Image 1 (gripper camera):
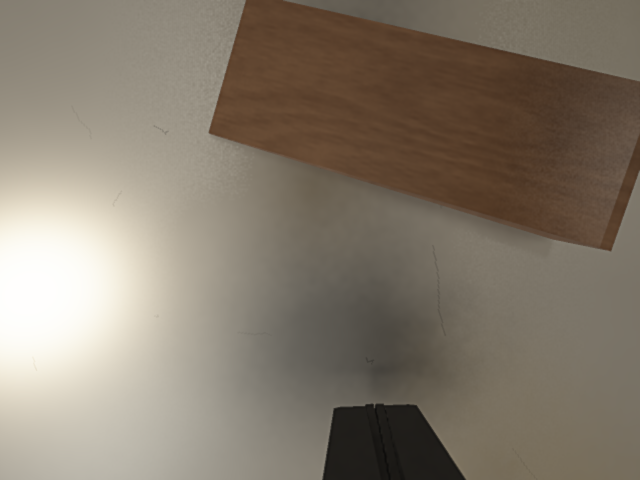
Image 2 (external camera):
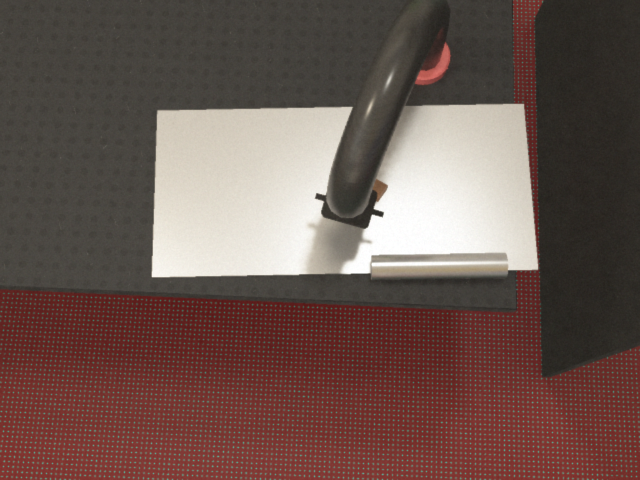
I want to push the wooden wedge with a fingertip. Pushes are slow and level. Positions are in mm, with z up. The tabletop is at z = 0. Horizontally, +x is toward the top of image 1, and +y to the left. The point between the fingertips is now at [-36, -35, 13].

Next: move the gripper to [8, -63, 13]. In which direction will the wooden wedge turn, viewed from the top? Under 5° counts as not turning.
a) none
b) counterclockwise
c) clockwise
b

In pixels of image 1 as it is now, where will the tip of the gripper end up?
[535, 172]

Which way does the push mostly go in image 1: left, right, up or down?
up
